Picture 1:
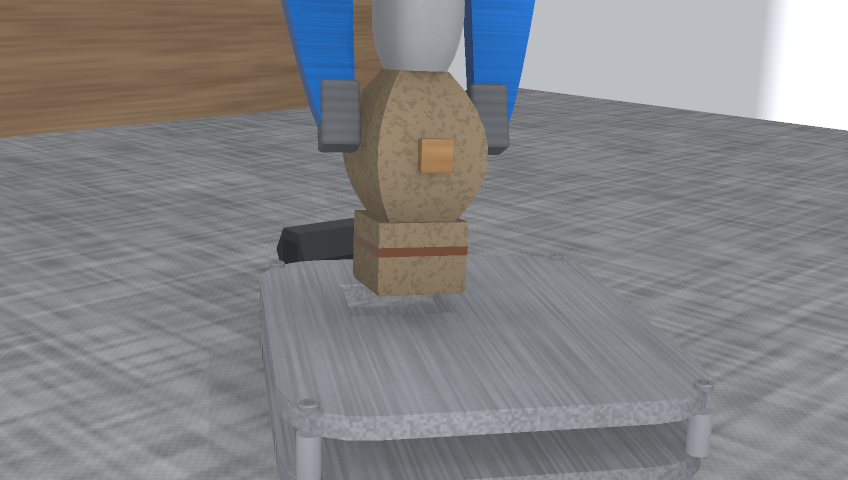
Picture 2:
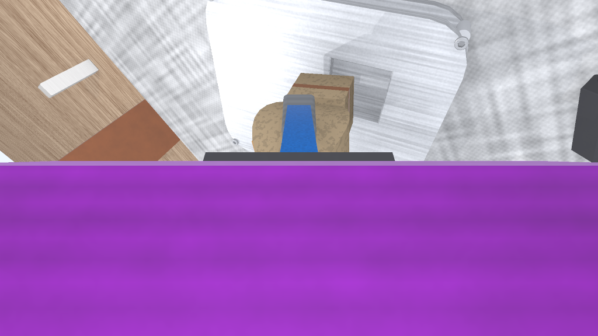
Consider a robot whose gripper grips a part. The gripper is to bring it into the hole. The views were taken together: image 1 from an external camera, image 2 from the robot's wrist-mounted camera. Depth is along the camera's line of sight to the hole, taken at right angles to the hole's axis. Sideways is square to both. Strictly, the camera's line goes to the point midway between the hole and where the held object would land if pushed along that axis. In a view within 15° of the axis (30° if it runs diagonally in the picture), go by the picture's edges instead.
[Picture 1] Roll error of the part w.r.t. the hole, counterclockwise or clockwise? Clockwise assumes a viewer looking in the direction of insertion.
counterclockwise
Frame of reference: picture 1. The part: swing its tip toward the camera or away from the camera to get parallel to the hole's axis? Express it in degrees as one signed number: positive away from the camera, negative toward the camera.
5
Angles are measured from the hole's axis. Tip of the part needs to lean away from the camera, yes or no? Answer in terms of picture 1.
Yes
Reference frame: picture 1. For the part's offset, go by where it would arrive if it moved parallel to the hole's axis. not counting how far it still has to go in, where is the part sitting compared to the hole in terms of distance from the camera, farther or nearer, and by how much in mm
nearer, 9.7 mm
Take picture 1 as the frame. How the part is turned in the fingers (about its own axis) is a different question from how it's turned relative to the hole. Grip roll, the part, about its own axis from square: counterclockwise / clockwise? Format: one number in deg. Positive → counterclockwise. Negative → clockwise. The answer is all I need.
7
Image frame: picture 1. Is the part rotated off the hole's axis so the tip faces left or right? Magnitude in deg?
1° left
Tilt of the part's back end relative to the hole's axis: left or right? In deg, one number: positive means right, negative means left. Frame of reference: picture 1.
1
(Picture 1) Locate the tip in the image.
(407, 285)
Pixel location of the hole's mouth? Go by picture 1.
(395, 297)
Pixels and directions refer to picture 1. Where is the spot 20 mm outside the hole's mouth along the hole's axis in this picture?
(396, 224)
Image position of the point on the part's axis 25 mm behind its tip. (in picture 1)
(410, 187)
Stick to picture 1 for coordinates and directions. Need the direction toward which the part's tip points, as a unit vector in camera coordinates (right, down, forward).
[-0.04, 0.99, 0.17]
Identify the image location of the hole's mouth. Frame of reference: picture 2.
(355, 92)
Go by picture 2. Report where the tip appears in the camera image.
(328, 96)
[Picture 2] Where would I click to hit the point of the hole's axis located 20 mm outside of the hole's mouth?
(341, 117)
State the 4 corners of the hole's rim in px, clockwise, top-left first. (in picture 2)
(330, 58), (391, 72), (377, 123), (325, 109)
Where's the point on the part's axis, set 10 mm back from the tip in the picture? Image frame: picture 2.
(322, 110)
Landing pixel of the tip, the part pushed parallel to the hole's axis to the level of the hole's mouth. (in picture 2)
(333, 89)
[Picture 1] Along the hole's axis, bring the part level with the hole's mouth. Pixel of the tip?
(407, 309)
